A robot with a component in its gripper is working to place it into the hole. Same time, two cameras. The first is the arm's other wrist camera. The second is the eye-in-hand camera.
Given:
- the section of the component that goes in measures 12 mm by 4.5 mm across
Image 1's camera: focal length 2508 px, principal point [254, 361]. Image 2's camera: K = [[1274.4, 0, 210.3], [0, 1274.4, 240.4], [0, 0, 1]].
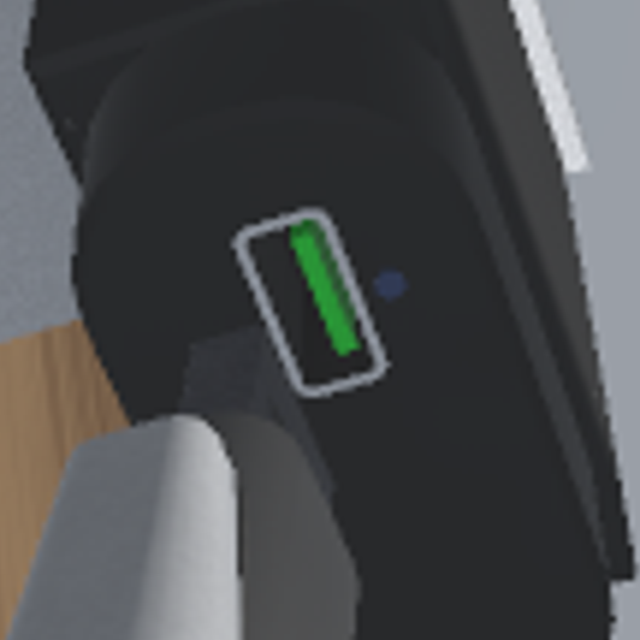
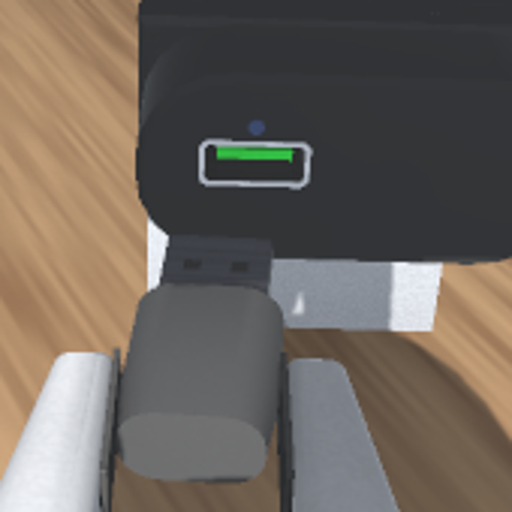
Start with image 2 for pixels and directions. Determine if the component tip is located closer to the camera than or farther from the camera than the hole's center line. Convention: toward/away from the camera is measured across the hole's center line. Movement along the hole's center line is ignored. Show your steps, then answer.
Image 2: tip at [220, 251], hole at [254, 164]
Image 1: tip at [264, 414], hole at [312, 305]
Let g be the gap along the axis, d the offset away from image 2's camera, and s the offset to the right in image 2
s ≈ -4.2 mm
In image 2 it looks 9.9 mm out along the axis: 0.51 g + 0.86 d + 0.02 s = 9.9
In image 1 it looks -2.9 mm across the axis (right is positive): -0.93 d + 0.36 s = -2.9
Solving: g = 17.1 mm, d = 1.5 mm
=> Farther

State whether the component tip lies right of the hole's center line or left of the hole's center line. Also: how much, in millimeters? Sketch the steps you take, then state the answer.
Tip at [220, 251], hole at [254, 164]
Gap along the axis ≈ 17.1 mm
Pushed straight in, it lands at [221, 174]
Its miss has a component of 33.2 px left
Scale that way ≈ 7.9 px/mm
Offset = 33.2 / 7.9 = 4.2 mm
=> Left, 4.2 mm

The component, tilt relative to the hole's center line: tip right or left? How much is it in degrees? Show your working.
Tip at [220, 251]
30 mm back along its center line: [192, 438]
If it were straight, that would be at [218, 428]
The difference has a component of 26.5 px left
At about 10.34 px/mm, that's 26.5 / 10.34 = 2.6 mm
Its back end leans asin(2.6 / 30) = 5° that way, so its tip points right
=> Right, 5°

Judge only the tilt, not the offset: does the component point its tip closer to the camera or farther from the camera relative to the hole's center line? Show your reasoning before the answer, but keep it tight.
If it were straight, the component would be seen about 35° from end-on
It's seen about 38° from end-on
Its back end leans 38 - 35 = 3° farther from the camera, so its tip points closer to the camera
=> Closer

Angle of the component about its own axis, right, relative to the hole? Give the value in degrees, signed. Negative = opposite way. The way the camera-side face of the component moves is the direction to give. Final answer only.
-2
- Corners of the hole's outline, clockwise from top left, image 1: [242, 238], [318, 215], [379, 369], [306, 390]
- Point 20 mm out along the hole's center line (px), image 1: [314, 488]
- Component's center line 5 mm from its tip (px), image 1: [257, 460]
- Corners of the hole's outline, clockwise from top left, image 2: [204, 144], [306, 147], [303, 183], [203, 180]
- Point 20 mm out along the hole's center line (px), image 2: [257, 254]
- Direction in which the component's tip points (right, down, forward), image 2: [0.10, -0.60, 0.79]
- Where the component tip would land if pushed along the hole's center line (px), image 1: [267, 262]

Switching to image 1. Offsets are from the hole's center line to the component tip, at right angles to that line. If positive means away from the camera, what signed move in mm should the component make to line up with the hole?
+3.3 mm

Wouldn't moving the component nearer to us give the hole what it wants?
No

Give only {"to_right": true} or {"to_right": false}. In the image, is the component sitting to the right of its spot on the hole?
{"to_right": false}
